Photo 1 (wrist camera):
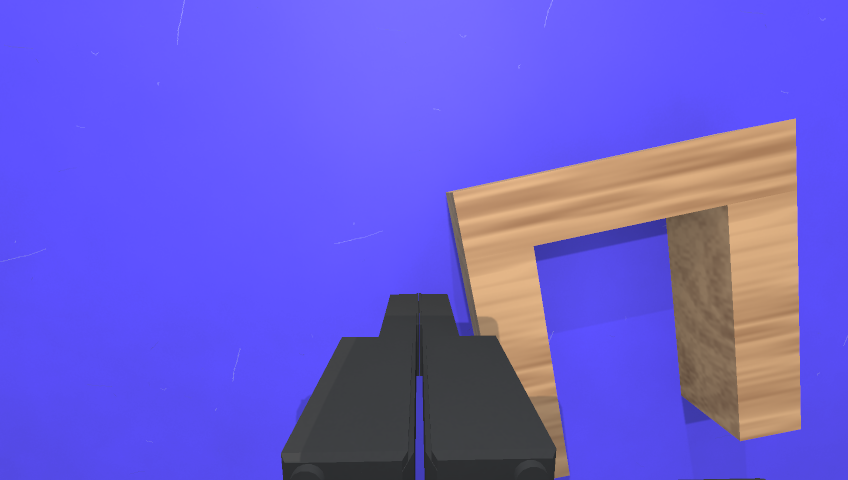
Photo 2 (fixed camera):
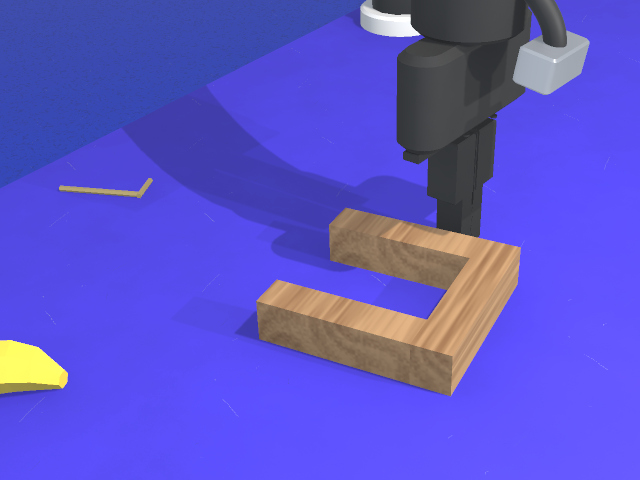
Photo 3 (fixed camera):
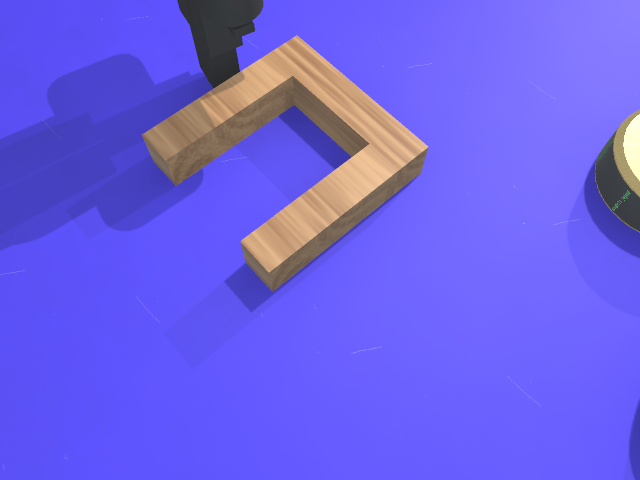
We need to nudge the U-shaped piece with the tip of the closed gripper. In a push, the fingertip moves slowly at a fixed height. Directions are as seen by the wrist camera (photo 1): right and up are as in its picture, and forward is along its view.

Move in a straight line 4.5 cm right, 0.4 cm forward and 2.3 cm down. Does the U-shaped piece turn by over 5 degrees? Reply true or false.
true
